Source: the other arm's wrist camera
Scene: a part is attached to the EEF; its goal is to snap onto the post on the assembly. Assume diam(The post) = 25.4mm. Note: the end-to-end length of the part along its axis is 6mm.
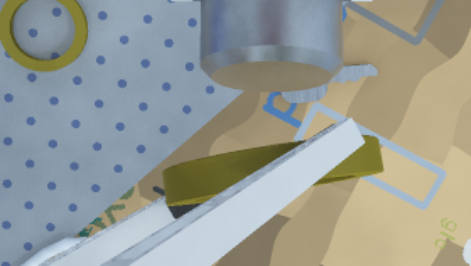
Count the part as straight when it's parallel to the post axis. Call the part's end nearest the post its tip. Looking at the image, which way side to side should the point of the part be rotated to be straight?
Right
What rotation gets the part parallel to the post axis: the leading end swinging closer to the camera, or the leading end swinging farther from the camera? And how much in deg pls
4° farther
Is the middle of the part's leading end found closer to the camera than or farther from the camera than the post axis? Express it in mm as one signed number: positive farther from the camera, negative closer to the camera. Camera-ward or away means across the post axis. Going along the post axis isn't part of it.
0.0
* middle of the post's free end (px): (271, 77)
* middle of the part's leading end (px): (270, 155)
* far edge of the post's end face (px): (271, 92)
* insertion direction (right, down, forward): [0.00, -0.98, 0.19]
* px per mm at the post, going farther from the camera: 1.5
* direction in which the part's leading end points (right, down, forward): [-0.16, -0.98, 0.12]
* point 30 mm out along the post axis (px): (271, 250)
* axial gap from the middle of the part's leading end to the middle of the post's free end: 13.8 mm
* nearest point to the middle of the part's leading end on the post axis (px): (271, 155)
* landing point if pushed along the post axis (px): (270, 77)
